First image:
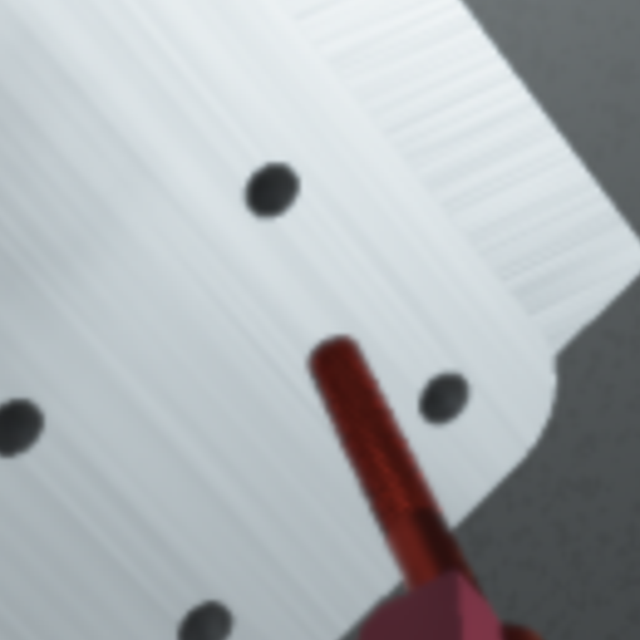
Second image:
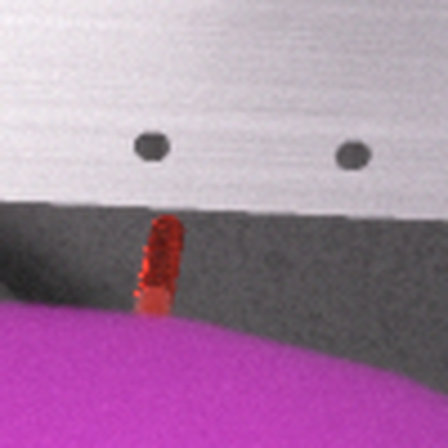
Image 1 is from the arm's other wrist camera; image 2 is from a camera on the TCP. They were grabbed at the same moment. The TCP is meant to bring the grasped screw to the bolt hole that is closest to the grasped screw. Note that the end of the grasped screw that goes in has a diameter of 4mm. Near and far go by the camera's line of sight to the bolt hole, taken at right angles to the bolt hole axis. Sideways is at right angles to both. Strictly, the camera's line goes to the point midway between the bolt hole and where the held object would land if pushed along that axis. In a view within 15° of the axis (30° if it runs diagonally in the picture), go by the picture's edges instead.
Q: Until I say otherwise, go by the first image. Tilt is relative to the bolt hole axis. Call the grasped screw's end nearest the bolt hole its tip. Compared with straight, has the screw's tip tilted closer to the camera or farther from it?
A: Closer to the camera.
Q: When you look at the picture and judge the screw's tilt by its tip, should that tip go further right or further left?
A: The tip should go further left.
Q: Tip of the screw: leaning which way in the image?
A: Right
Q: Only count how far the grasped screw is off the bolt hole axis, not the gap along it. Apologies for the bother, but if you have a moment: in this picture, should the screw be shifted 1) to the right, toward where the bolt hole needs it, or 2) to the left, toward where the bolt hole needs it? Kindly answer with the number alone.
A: 1
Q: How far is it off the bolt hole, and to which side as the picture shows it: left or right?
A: 4.5 mm to the left
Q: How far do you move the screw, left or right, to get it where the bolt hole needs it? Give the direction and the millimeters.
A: 4.5 mm right
